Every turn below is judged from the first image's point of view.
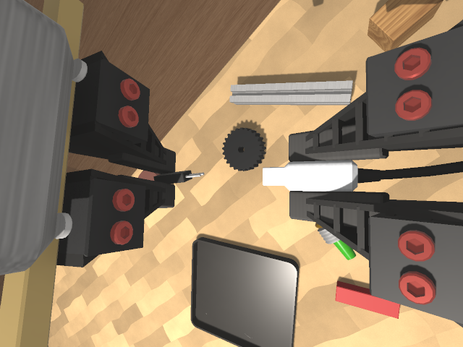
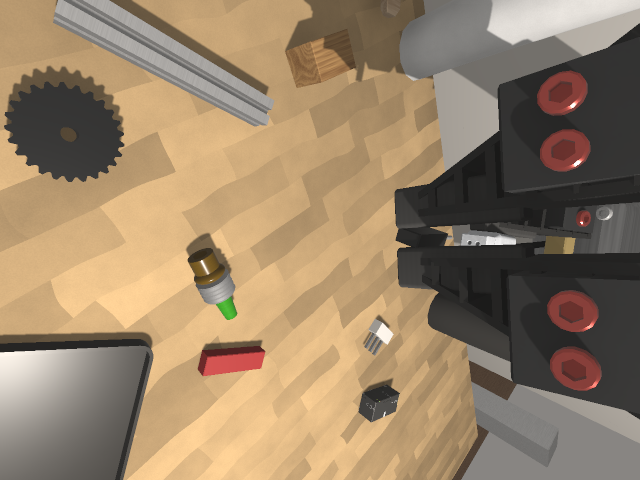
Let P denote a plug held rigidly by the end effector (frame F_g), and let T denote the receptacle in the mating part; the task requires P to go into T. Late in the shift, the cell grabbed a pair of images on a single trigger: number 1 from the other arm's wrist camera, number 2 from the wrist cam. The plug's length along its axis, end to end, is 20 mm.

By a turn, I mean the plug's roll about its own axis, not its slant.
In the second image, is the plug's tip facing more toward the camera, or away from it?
Away
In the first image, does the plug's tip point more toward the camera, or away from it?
Toward
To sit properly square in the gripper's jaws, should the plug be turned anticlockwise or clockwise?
Clockwise
